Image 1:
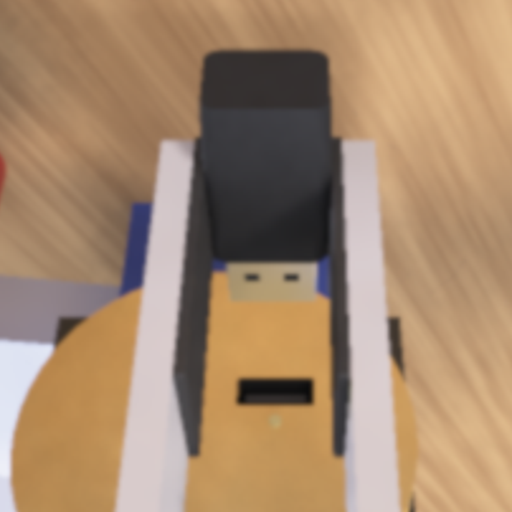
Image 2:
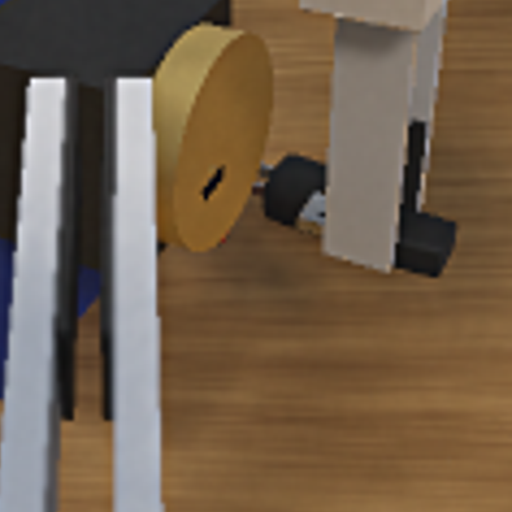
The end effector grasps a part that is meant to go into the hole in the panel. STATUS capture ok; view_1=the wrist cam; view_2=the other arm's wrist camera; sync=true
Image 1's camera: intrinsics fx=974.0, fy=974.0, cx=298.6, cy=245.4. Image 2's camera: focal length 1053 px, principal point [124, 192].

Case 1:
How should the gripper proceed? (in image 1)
It's lined up and straight, so guide it straight in.
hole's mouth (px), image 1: [275, 391]
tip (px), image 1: [272, 289]
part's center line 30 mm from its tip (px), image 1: [267, 136]
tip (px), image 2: [306, 210]
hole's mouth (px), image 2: [213, 183]
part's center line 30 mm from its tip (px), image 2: [414, 241]
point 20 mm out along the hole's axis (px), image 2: [278, 202]
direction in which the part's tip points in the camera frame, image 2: [-0.86, -0.26, 0.44]
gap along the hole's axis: 28.3 mm
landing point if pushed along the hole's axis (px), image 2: [212, 183]
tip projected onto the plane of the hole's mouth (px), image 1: [276, 392]
